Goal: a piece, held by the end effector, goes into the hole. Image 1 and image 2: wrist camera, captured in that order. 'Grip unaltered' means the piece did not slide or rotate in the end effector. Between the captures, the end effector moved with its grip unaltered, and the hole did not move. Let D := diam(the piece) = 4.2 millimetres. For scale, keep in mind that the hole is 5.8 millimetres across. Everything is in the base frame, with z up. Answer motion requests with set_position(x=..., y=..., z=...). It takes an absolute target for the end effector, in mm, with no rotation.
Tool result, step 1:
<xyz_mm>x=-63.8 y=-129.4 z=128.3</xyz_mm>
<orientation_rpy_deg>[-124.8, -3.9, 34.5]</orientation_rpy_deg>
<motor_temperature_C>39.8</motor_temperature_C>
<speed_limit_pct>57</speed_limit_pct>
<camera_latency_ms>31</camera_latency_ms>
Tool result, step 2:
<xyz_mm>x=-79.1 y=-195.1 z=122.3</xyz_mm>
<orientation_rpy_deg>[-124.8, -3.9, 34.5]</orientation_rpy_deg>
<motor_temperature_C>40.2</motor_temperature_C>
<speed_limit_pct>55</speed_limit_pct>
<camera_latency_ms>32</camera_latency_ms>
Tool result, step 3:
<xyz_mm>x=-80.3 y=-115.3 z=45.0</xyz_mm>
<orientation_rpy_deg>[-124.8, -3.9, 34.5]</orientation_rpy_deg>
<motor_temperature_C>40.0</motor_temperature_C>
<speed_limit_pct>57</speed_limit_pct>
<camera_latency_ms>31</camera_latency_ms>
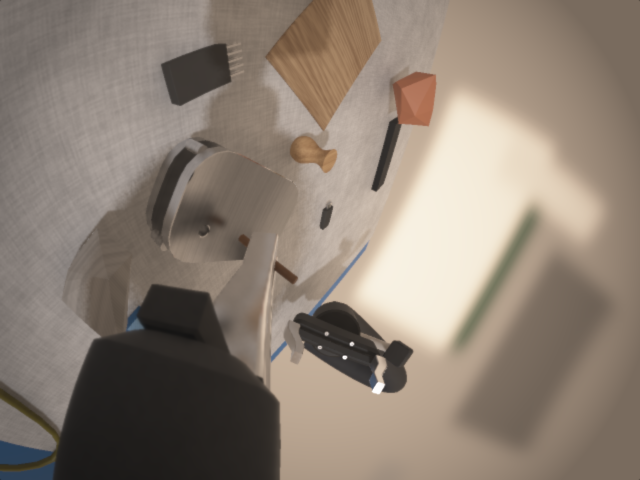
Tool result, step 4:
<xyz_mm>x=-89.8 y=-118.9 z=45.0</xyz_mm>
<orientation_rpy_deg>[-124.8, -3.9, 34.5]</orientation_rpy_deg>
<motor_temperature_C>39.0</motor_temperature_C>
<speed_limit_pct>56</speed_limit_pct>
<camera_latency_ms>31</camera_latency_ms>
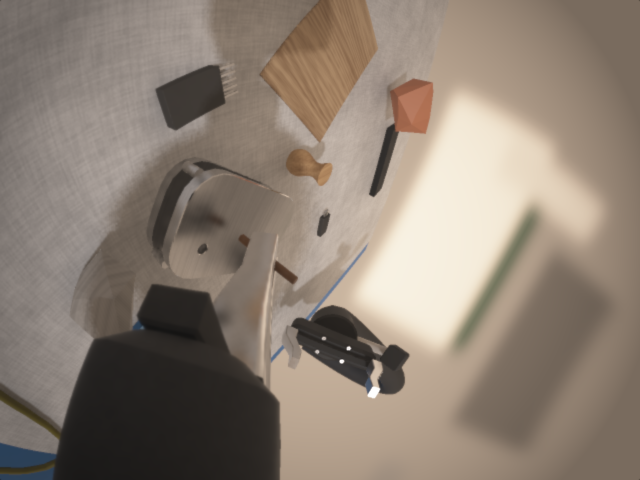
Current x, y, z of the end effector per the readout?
x=-89.8 y=-118.9 z=45.0
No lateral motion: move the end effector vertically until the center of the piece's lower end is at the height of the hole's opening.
set_position(x=-89.8, y=-118.9, z=37.9)
